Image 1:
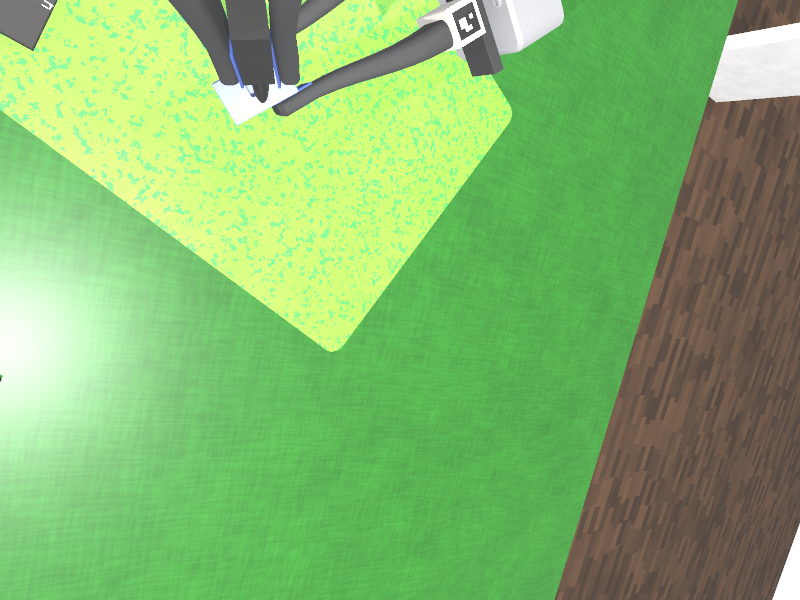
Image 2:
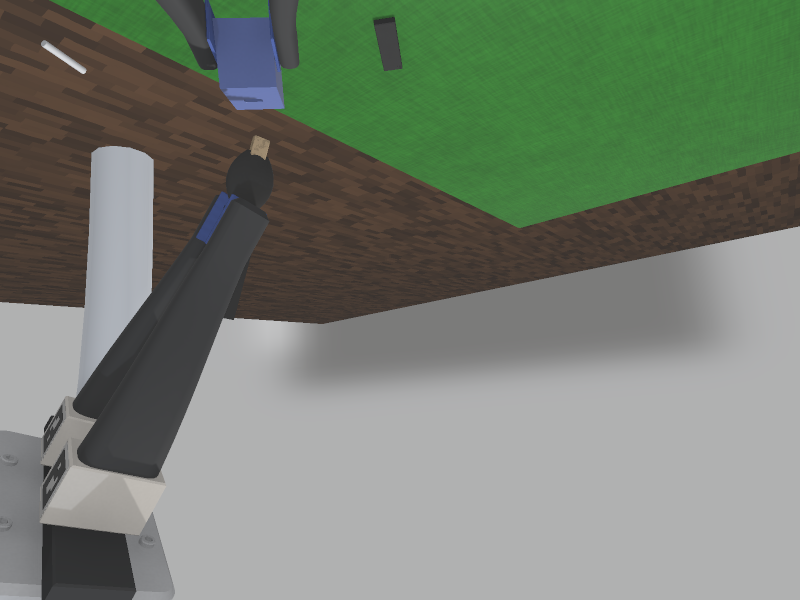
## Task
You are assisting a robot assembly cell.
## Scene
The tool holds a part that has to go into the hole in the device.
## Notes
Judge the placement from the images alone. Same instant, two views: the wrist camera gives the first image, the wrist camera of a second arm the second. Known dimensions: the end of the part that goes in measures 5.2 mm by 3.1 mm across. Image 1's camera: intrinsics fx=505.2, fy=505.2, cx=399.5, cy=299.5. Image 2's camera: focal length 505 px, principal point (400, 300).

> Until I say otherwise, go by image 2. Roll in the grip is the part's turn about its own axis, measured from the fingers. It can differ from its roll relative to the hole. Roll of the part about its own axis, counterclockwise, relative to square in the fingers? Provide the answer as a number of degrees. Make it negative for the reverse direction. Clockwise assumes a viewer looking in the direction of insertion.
4

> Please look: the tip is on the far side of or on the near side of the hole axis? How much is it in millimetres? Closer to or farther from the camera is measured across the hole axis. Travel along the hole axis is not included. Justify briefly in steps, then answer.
Tip at (261, 138), hole at (253, 100)
Gap along the axis ≈ 12.5 mm
Pushed straight in, it lands at (257, 98)
Its miss has a component of 2.1 px to the near side
Scale that way ≈ 0.76 px/mm
Offset = 2.1 / 0.76 = 2.8 mm
Answer: near side, 2.8 mm

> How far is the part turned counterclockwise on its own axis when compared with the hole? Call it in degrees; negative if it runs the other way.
-24

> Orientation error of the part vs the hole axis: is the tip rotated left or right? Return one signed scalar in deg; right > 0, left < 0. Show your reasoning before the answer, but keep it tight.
Tip at (261, 138)
10 mm back along its center line: (253, 168)
If it were straight, that would be at (264, 169)
The difference has a component of 10.6 px left
At about 3.13 px/mm, that's 10.6 / 3.13 = 3.4 mm
Its rear end leans asin(3.4 / 10) = 20° that way, so its tip points right
Answer: 20

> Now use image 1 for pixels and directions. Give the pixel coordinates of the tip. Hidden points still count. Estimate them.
(262, 91)

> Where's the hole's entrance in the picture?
(252, 88)

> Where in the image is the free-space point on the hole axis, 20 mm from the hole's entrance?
(253, 91)

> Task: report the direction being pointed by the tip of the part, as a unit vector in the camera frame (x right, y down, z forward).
[-0.21, -0.10, 0.97]

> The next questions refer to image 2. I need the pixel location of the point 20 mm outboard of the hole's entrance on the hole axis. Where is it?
(259, 163)

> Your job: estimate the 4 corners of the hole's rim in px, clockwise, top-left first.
(243, 99), (261, 99), (263, 101), (245, 102)

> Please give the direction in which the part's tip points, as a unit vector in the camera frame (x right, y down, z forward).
[0.26, -0.97, -0.01]

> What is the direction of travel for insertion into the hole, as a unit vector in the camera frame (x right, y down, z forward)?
[-0.06, -0.99, -0.15]

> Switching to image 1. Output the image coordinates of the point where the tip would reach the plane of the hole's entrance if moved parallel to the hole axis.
(260, 89)

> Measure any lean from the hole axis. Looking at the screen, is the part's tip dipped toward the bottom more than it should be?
Yes

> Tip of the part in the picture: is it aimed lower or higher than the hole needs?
lower
